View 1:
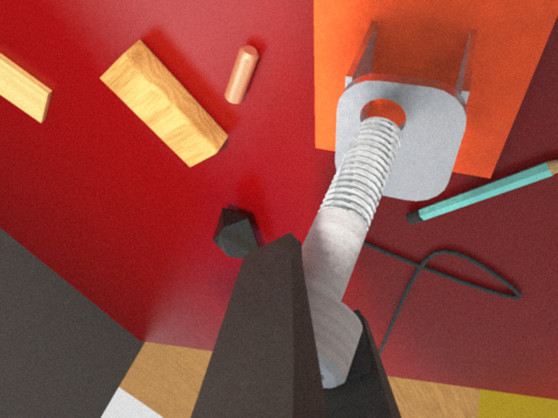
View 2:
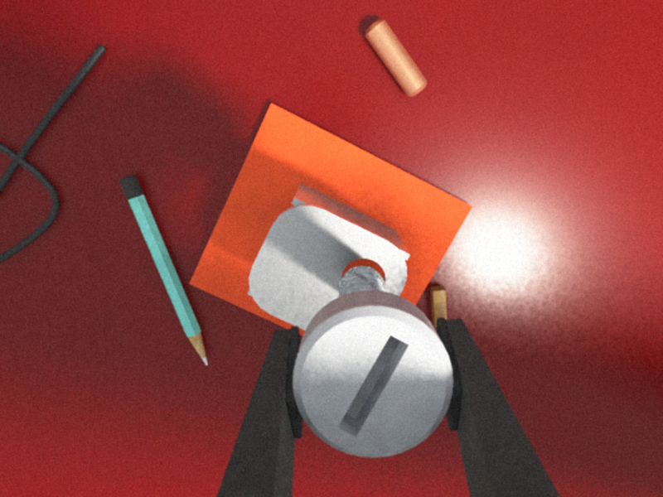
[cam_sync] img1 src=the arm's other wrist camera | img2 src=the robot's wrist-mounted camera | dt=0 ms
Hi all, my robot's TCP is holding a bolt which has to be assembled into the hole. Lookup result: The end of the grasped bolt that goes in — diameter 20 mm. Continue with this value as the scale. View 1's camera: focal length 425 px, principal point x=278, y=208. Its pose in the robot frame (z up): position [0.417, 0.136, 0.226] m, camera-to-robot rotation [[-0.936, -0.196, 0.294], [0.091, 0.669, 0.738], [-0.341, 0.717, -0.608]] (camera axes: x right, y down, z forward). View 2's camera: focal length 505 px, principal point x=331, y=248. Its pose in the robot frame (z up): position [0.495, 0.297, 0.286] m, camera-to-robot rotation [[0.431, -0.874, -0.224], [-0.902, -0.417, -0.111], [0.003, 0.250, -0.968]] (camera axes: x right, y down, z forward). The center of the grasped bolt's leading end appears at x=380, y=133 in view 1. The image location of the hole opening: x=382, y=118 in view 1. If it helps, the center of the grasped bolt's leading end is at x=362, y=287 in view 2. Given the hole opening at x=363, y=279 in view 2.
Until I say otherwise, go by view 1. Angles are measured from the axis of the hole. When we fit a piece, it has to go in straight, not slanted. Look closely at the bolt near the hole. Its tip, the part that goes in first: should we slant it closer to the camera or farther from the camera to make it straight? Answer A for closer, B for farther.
B

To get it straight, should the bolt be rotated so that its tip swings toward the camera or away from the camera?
Away from the camera

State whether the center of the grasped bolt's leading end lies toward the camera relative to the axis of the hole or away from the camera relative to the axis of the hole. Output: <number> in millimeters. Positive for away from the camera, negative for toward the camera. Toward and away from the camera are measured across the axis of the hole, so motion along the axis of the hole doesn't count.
0.8

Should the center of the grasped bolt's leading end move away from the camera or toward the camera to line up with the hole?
toward

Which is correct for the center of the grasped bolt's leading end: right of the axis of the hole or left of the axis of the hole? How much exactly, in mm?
right, 1.0 mm

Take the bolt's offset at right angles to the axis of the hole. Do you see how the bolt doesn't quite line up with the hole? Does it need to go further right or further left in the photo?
It needs to go further left.

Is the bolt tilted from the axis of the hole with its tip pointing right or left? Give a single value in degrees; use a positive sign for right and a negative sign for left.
4

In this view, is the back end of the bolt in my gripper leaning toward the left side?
Yes
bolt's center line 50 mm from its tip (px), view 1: x=342, y=222
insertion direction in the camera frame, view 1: [0.34, -0.72, 0.61]
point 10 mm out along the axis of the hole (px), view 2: x=364, y=286
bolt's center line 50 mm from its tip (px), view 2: x=365, y=319
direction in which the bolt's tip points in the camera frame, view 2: [0.04, -0.15, 0.99]
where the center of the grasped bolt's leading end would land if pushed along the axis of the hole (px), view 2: x=360, y=280
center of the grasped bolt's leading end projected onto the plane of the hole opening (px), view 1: x=384, y=120
